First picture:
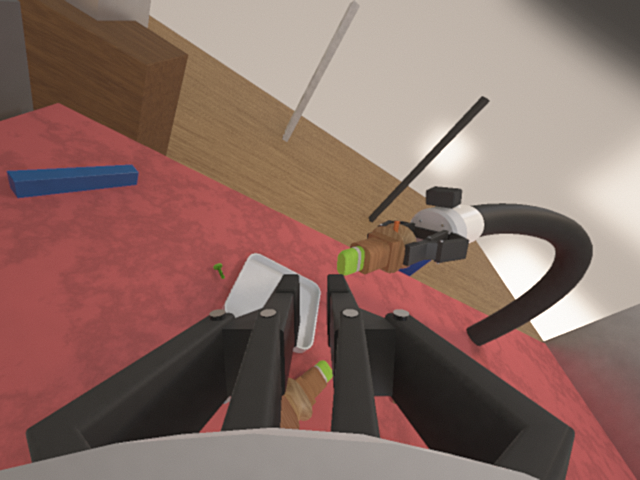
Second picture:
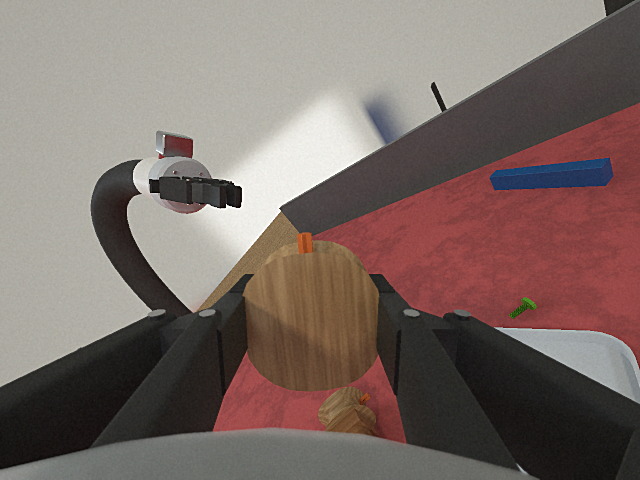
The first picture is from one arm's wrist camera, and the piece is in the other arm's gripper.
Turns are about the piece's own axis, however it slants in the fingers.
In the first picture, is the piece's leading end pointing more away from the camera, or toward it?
toward

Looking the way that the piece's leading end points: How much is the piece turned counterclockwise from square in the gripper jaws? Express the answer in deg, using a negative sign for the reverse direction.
5

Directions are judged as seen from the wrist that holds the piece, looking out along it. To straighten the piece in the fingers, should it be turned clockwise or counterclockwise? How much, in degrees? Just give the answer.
clockwise, 5 degrees
